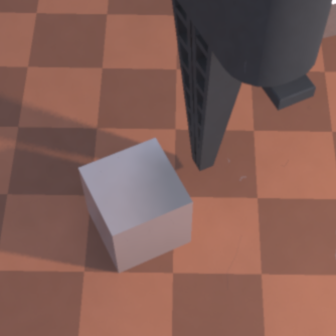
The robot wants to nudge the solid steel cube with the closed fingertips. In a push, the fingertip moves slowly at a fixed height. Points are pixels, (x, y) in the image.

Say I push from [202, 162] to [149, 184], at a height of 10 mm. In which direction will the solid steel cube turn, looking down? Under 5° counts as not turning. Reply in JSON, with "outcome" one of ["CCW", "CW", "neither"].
{"outcome": "CCW"}
